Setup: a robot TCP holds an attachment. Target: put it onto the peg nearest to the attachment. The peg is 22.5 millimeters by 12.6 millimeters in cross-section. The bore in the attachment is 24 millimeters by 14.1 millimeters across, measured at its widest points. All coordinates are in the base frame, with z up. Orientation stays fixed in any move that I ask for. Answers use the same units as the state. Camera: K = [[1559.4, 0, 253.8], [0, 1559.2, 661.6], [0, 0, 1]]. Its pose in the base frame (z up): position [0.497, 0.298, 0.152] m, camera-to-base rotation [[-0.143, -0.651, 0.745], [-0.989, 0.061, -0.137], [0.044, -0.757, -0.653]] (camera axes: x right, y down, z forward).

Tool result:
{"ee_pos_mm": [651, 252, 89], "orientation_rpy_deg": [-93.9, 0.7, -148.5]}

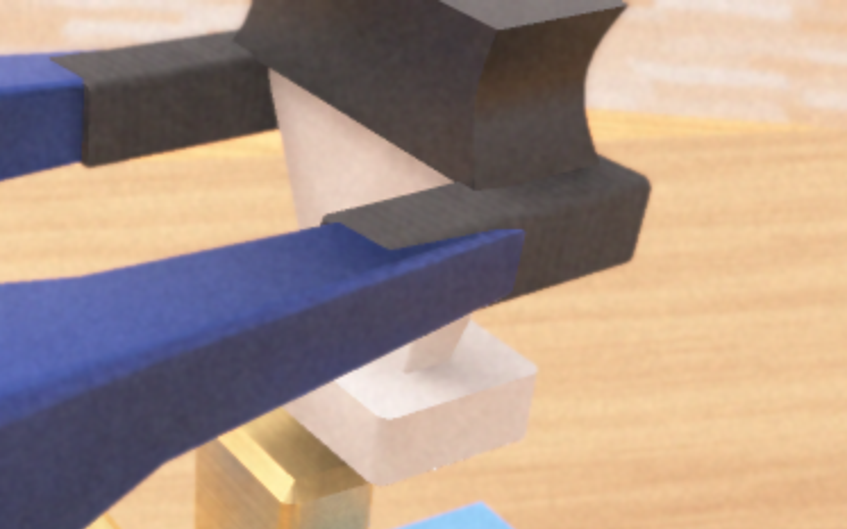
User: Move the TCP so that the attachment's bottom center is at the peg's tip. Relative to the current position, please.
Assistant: [2, 9, -5]
